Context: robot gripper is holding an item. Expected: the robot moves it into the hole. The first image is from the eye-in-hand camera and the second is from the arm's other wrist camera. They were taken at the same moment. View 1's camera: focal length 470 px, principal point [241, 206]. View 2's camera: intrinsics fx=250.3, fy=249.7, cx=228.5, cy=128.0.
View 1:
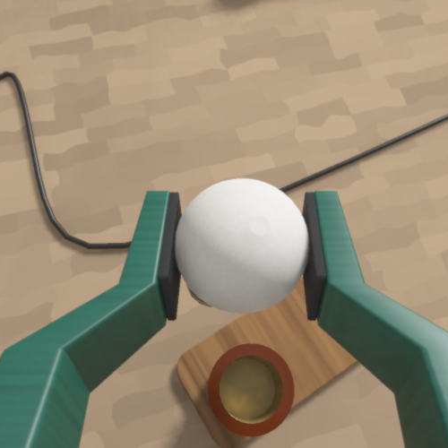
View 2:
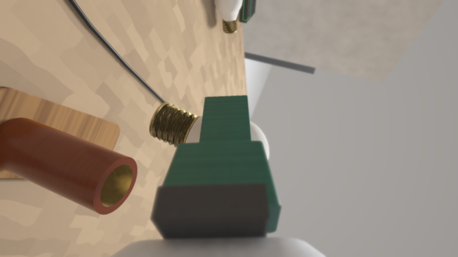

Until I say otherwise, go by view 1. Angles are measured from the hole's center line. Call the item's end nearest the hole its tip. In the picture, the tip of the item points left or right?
left

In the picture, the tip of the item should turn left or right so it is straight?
right

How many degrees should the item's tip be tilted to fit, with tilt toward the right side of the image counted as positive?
10°

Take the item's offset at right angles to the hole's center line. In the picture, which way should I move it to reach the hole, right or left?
right

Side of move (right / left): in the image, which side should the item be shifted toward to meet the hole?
Right

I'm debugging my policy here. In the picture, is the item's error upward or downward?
Upward
